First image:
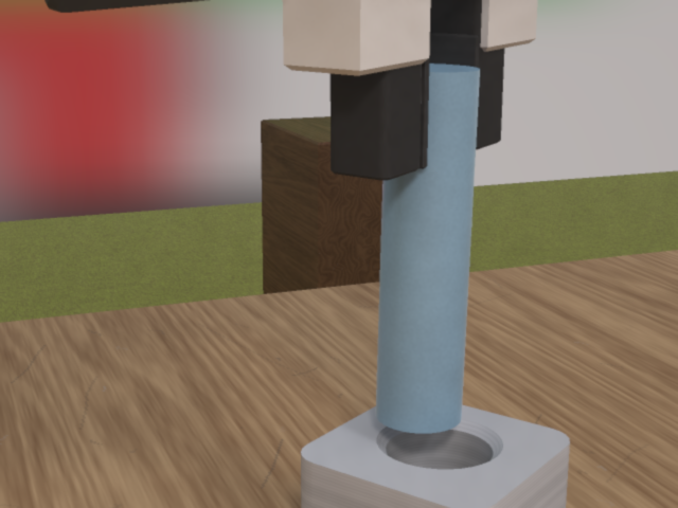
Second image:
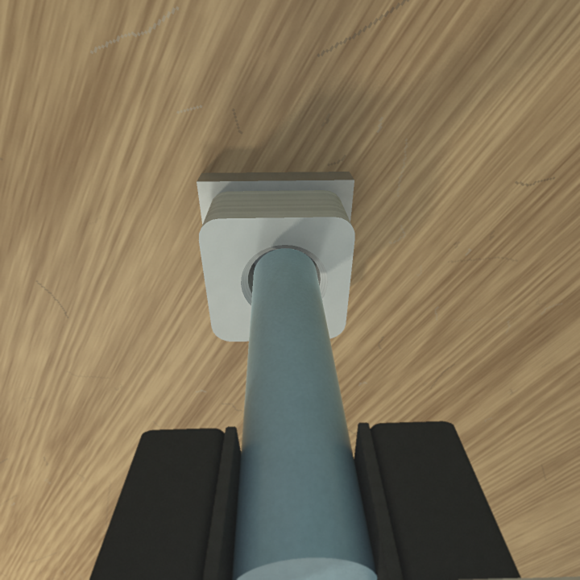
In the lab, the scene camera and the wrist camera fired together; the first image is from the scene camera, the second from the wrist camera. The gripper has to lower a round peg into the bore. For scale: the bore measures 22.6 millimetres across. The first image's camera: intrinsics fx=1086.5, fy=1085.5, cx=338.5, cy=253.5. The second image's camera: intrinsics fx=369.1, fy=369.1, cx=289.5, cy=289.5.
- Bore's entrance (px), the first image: x=439, y=441
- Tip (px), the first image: x=418, y=415
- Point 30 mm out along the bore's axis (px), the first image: x=443, y=305
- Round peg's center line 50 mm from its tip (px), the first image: x=428, y=184
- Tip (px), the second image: x=285, y=276
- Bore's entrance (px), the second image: x=284, y=284
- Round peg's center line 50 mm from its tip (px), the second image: x=294, y=426
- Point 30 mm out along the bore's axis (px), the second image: x=287, y=351
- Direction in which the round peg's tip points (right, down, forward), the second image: [-0.04, -0.56, 0.83]
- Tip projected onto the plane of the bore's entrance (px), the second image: x=284, y=268
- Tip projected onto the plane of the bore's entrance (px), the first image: x=417, y=434
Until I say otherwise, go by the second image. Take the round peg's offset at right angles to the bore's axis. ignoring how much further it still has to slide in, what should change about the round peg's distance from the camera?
make it farther
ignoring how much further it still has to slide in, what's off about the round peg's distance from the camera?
it's too close
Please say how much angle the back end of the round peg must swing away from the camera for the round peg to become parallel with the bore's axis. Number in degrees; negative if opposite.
-1
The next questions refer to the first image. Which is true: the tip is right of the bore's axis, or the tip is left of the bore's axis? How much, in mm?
Left, 4.6 mm
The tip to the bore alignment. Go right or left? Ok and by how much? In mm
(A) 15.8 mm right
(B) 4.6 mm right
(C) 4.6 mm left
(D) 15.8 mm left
B
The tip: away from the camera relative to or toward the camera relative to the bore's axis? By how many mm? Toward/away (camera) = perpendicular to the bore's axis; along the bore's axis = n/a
Away, 2.9 mm
